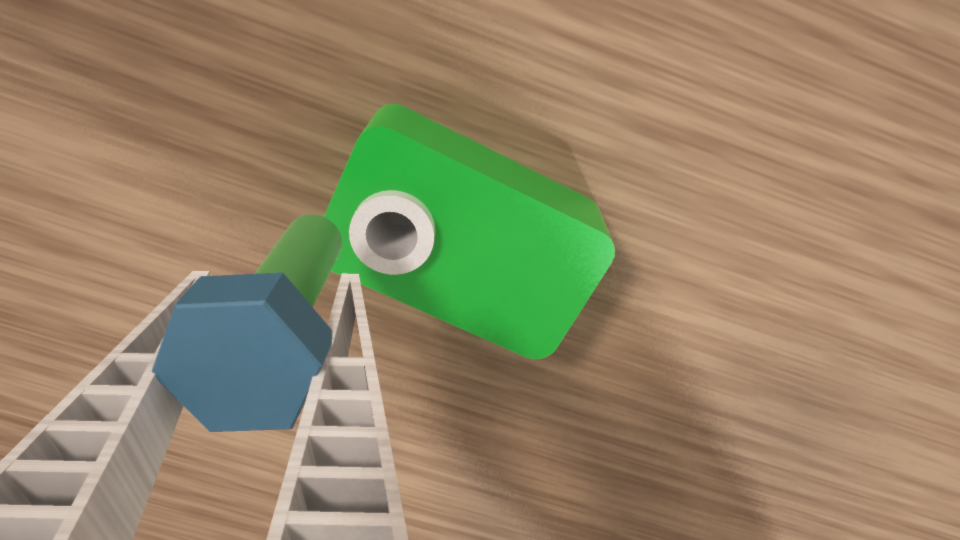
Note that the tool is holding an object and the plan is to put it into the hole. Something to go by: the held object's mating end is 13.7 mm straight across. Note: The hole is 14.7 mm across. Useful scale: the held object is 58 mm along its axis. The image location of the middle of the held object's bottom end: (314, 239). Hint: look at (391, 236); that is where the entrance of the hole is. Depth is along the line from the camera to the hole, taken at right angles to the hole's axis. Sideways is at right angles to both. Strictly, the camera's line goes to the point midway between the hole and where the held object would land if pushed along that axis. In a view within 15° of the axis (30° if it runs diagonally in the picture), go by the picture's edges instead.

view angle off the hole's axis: 24°
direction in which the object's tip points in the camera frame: [0.02, -0.42, 0.91]
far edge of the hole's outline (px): (381, 257)
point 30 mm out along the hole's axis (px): (375, 282)

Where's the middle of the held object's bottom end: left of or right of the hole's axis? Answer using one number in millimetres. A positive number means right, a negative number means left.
-17.5
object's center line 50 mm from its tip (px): (250, 346)

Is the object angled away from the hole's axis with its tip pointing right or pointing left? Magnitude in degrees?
0°
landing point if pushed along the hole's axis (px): (335, 205)
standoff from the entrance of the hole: 24.6 mm

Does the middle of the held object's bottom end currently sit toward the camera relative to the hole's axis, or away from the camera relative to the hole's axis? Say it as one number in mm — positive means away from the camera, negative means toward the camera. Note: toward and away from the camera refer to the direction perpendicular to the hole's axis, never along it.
-1.2

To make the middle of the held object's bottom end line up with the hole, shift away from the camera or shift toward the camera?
away
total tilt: 0°
